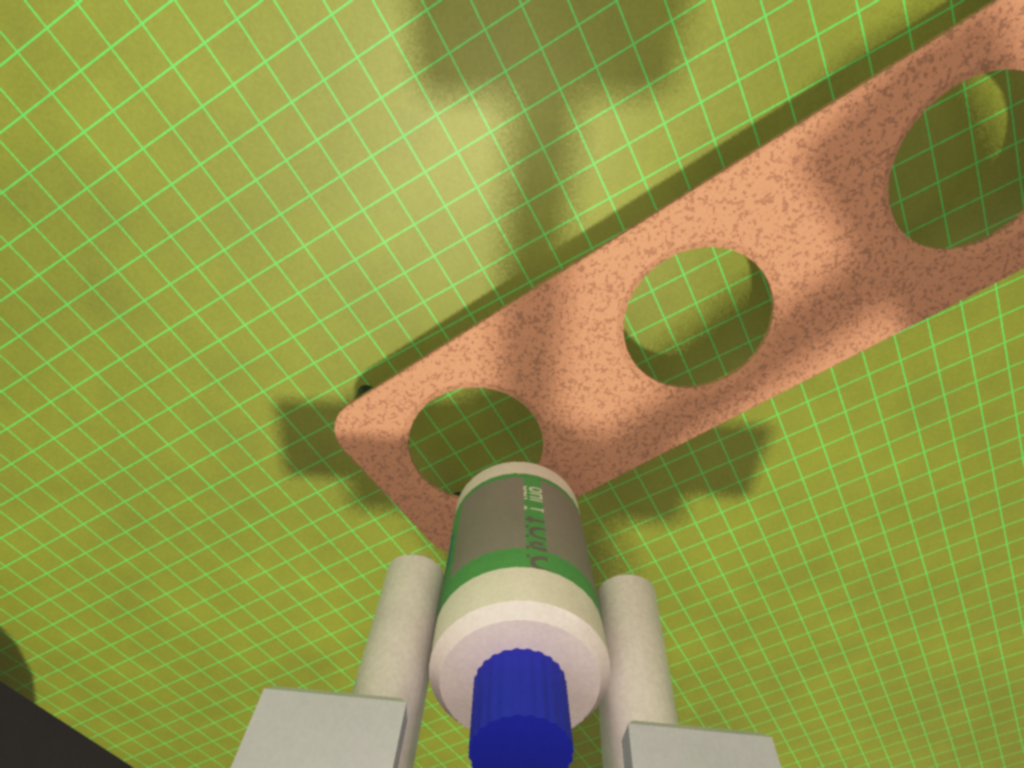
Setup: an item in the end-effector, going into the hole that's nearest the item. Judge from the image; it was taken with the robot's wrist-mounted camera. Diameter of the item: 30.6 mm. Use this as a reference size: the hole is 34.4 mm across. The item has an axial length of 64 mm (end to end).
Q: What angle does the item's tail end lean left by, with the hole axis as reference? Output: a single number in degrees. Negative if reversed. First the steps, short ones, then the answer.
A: Leading end at [517, 512]
50 mm back along its center line: [519, 676]
If it were straight, that would be at [526, 704]
The difference has a component of 7.3 px left
At about 5.89 px/mm, that's 7.3 / 5.89 = 1.2 mm
Its tail end leans asin(1.2 / 50) = 1° that way, so its leading end points right
Answer: 1

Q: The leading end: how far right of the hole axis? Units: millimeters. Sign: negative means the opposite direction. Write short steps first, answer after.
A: Leading end at [517, 512], hole at [475, 449]
Gap along the axis ≈ 8.5 mm
Pushed straight in, it lands at [516, 491]
Its miss has a component of 40.4 px right
Scale that way ≈ 3.87 px/mm
Offset = 40.4 / 3.87 = 10.4 mm
Answer: 10.4

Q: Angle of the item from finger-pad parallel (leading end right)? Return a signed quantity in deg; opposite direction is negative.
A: -2

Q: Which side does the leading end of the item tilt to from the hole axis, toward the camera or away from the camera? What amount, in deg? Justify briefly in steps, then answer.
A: If it were straight, the item would be seen about 40° from end-on
It's seen about 32° from end-on
Its tail end leans 40 - 32 = 8° toward the camera, so its leading end points away from the camera
Answer: away, 8°

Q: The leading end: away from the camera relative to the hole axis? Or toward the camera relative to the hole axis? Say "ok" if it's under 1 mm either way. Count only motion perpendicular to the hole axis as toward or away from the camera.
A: away

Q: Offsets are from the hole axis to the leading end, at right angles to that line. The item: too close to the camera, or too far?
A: Too far
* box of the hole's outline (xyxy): [407, 389, 543, 502]
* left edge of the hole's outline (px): [407, 449]
